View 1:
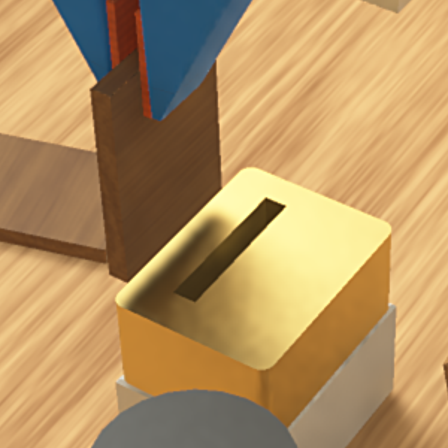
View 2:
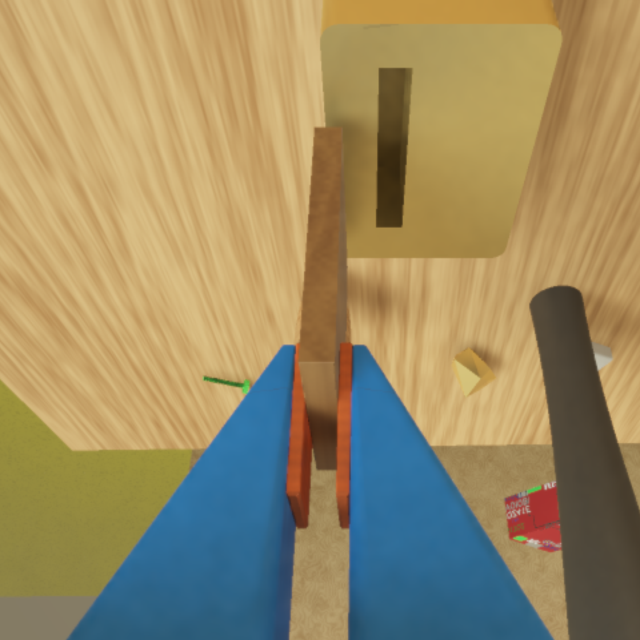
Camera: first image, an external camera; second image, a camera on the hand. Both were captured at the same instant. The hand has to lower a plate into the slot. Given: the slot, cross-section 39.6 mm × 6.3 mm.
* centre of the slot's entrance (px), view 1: [231, 248]
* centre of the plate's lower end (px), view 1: [167, 231]
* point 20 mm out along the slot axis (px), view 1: [228, 185]
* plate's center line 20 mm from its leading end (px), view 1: [162, 167]
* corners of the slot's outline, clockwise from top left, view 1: [265, 196], [287, 205], [195, 302], [172, 292]
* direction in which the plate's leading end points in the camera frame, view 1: [0.01, 0.72, 0.69]
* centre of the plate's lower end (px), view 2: [333, 205]
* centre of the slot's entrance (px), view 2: [392, 158]
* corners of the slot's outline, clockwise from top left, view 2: [378, 67], [412, 67], [402, 227], [376, 227]
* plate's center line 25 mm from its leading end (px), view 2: [329, 292]
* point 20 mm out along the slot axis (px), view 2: [394, 224]
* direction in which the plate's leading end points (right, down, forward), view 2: [0.00, -0.86, 0.51]
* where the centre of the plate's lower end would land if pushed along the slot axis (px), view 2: [333, 188]
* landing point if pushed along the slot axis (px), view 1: [168, 248]
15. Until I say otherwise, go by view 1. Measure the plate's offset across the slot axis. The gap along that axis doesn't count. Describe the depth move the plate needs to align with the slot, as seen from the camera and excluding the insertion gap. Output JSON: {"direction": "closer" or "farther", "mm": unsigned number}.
{"direction": "closer", "mm": 1}
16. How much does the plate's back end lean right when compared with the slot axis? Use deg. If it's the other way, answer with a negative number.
0
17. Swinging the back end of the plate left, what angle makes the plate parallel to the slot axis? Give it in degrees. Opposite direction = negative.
0
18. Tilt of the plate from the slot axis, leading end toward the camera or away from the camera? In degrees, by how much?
0°
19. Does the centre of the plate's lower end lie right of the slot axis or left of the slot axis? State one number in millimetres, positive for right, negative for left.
-15
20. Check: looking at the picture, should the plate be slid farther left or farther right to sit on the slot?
Farther right
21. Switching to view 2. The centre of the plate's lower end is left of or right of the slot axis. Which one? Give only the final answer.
left
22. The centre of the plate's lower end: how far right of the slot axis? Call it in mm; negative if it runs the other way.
-13
